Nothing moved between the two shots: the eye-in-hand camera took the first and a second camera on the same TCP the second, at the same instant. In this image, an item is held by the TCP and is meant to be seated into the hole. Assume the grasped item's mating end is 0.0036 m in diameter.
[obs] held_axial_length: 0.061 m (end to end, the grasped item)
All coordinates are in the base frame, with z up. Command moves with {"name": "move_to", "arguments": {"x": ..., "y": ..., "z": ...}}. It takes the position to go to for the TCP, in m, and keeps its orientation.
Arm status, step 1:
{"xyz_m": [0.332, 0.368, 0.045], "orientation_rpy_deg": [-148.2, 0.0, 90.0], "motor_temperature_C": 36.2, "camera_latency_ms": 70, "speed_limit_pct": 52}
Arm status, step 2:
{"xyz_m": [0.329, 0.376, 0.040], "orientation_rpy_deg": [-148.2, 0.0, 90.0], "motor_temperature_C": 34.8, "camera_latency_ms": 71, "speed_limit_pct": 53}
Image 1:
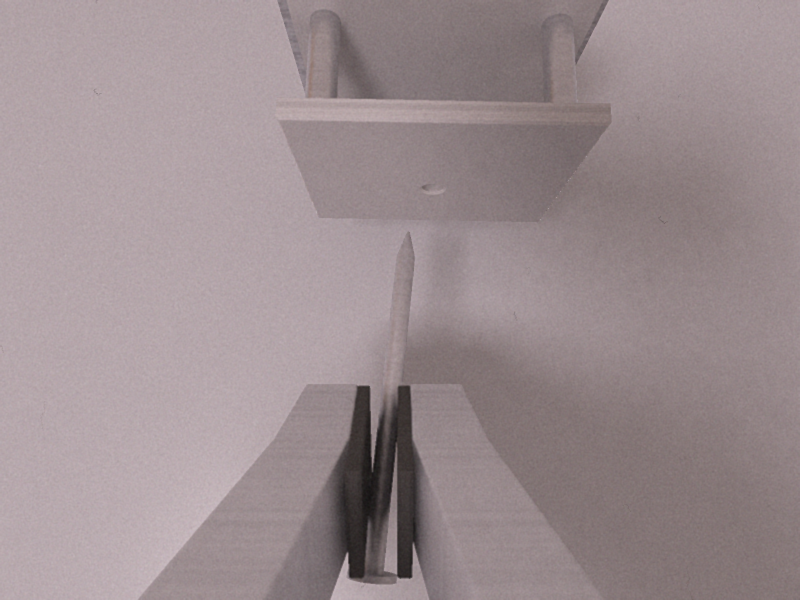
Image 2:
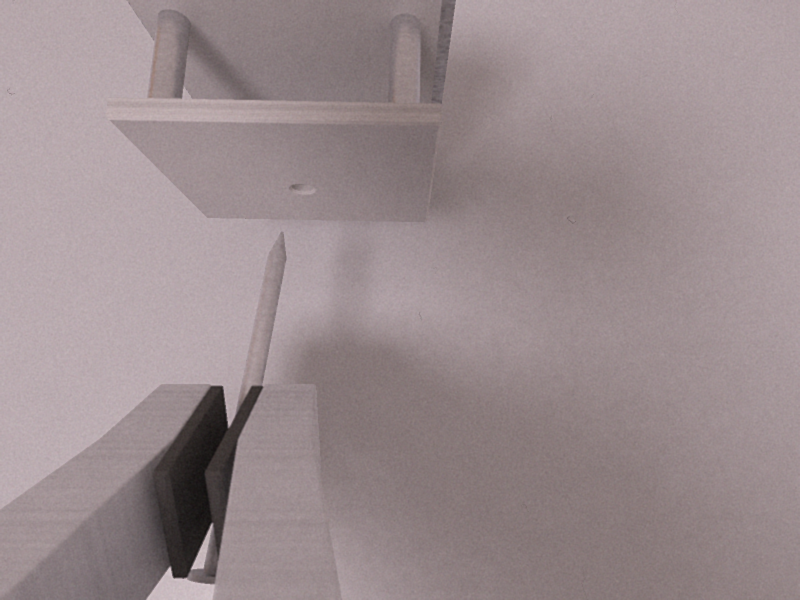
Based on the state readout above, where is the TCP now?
[0.329, 0.376, 0.040]
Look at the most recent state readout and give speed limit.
53%
